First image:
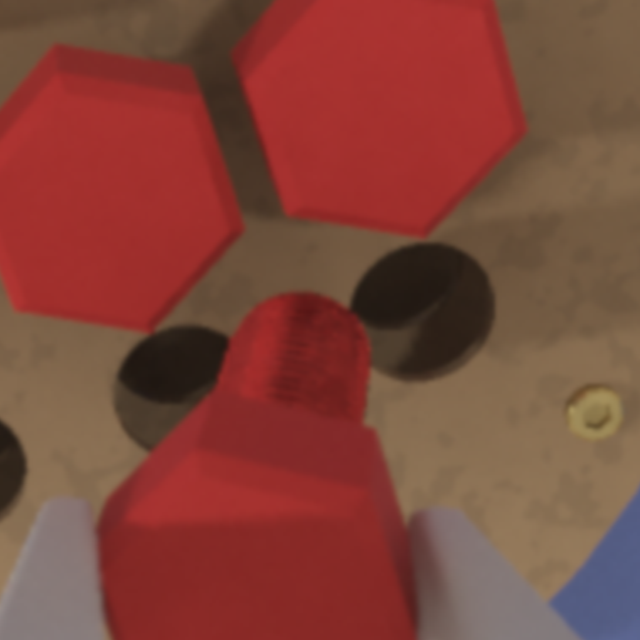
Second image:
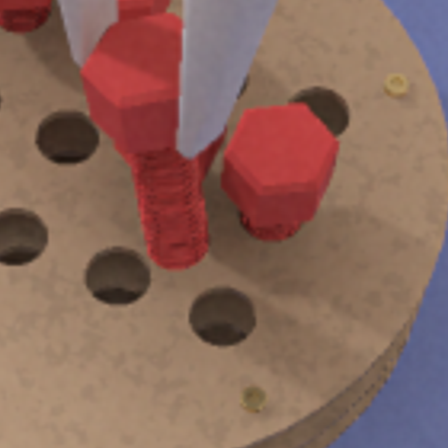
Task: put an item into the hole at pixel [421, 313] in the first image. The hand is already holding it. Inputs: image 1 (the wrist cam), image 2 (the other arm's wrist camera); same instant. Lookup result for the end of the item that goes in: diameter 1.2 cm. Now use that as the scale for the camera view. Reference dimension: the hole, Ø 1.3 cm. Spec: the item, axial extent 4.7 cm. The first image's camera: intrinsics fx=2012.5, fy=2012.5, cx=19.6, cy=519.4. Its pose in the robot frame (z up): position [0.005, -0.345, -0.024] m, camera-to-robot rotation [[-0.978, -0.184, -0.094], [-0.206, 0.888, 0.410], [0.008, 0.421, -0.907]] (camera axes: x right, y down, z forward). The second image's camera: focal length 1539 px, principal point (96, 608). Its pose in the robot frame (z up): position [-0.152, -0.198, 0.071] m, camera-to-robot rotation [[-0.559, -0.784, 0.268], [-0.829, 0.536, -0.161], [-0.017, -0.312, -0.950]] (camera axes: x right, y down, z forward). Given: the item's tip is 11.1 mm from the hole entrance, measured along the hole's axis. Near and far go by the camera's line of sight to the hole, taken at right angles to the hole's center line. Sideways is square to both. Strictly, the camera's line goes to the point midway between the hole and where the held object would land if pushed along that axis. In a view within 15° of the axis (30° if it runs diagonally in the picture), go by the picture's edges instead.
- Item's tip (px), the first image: (300, 356)
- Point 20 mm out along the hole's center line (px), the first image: (469, 396)
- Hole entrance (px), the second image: (222, 316)
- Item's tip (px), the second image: (178, 246)
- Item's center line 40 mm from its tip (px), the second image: (151, 88)
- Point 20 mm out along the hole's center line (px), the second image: (229, 261)
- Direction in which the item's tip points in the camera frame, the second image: [0.16, 0.44, 0.88]
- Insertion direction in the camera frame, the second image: [0.02, 0.31, 0.95]
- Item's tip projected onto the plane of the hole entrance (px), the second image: (176, 277)
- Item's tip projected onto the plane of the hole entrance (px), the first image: (283, 312)
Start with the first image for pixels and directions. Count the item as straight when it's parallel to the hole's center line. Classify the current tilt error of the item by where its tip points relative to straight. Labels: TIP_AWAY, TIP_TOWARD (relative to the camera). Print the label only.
TIP_AWAY
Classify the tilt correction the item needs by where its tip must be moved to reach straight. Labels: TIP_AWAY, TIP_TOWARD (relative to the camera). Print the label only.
TIP_TOWARD
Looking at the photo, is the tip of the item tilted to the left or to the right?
To the right.
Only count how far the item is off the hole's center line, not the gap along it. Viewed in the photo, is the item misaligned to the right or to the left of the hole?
Left
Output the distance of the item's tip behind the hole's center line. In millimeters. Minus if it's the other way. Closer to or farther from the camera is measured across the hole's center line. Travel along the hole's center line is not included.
-5.8
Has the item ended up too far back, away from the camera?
No
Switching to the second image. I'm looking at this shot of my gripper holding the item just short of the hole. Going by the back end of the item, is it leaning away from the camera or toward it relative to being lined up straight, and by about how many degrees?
Away from the camera, 8°
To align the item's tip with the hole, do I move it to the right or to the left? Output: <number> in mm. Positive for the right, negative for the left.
9.5
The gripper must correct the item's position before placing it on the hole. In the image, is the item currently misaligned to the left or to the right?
To the left
